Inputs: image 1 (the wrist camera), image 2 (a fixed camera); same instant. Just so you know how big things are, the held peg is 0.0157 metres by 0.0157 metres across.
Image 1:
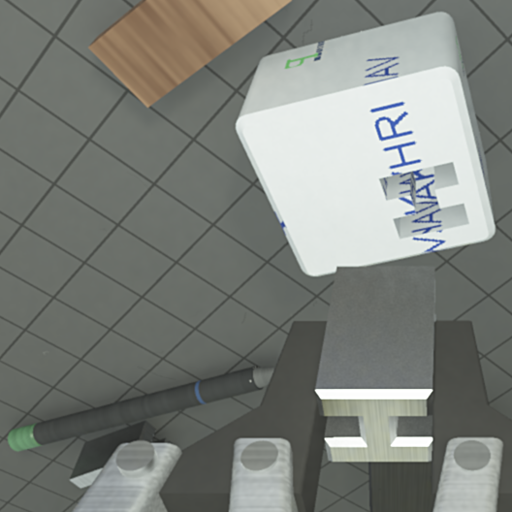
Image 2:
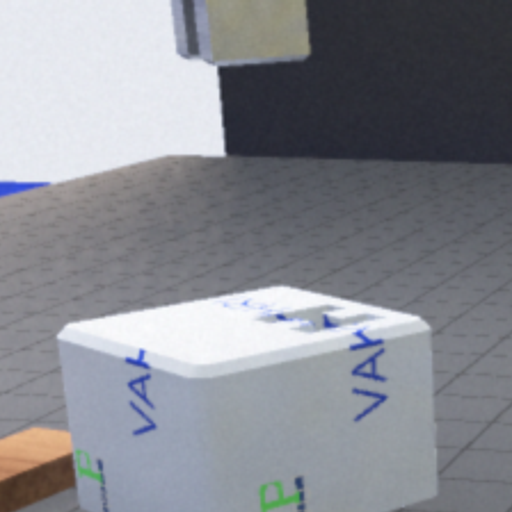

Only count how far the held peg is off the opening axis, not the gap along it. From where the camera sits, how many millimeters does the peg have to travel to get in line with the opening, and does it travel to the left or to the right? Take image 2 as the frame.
9 mm, to the right
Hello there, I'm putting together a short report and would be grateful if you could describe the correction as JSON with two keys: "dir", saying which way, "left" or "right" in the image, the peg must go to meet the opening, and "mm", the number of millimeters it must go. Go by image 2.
{"dir": "right", "mm": 9}
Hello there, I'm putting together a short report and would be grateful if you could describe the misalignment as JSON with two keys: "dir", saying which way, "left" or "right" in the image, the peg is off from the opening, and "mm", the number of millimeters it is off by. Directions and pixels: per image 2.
{"dir": "left", "mm": 9}
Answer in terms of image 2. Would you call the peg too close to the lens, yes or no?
No
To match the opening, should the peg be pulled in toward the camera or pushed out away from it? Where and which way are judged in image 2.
Pulled in
